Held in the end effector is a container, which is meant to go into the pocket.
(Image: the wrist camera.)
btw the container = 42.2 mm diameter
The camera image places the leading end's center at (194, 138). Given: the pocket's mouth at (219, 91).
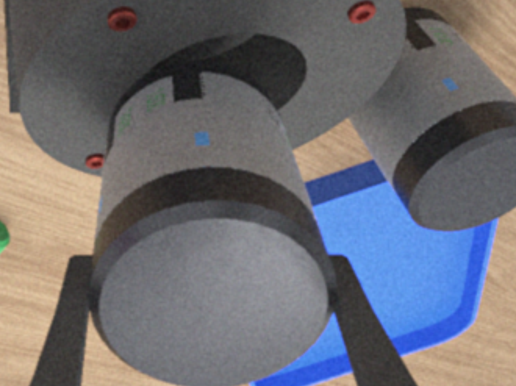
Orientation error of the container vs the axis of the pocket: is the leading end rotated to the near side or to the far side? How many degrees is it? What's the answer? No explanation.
Far side, 33°
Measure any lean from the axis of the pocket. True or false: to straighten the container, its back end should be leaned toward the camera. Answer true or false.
false
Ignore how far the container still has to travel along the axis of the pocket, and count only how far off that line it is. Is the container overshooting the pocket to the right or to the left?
left
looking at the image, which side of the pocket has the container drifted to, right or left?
left
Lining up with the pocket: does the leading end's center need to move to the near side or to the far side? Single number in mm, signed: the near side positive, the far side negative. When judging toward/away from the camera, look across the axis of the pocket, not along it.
1
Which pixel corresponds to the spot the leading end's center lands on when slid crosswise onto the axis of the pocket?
(228, 127)
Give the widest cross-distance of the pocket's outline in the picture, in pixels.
180 px
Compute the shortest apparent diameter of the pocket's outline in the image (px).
95 px
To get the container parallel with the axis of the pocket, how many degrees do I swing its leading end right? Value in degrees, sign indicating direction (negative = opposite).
-3
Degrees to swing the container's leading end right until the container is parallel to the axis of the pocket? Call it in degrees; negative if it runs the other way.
-3
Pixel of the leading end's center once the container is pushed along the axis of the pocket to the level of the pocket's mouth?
(185, 102)
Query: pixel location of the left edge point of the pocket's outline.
(133, 113)
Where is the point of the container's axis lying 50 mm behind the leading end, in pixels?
(208, 270)
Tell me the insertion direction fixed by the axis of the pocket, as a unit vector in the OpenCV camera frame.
[-0.17, -0.88, 0.44]
